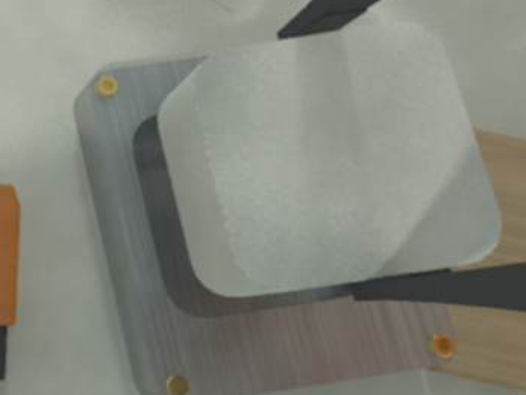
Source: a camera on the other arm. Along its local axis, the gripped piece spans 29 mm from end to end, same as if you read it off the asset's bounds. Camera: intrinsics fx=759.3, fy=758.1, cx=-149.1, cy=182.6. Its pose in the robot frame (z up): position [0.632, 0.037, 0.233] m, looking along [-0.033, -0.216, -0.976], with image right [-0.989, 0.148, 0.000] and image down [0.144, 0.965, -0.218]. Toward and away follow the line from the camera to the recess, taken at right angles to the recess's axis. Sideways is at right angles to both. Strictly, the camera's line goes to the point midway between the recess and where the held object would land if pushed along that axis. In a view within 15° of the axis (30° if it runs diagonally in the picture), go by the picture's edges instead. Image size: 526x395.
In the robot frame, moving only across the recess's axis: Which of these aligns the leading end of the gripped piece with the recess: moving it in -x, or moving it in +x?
+x
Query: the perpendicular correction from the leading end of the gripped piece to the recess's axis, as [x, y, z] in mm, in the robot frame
[3.5, 4.0, 0.0]
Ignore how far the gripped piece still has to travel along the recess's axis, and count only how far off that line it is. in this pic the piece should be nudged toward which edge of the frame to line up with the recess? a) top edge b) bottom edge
b
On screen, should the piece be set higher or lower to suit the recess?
lower
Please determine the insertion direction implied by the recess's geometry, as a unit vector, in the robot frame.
[0.00, 0.00, -1.00]
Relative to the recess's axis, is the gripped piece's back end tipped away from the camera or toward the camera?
toward
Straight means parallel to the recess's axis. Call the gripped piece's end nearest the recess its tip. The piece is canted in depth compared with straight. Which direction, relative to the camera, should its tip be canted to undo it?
Toward the camera
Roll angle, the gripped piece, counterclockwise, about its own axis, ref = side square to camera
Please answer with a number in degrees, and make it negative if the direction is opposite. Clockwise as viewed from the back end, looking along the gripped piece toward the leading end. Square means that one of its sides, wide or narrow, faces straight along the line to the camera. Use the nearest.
-15
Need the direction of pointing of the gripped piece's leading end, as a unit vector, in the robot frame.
[-0.11, -0.01, -0.99]
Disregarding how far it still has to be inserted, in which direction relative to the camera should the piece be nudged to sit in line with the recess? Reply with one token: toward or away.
toward
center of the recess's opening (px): (250, 203)
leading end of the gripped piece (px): (285, 177)
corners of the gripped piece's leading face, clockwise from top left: (149, 93), (366, 56), (431, 268), (200, 302)
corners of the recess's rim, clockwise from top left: (124, 118), (322, 90), (382, 291), (173, 324)
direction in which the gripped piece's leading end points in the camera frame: [0.11, 0.19, 0.98]
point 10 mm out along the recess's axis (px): (268, 196)
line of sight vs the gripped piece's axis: 26°
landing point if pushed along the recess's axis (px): (258, 188)
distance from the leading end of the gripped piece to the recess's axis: 0.0054 m
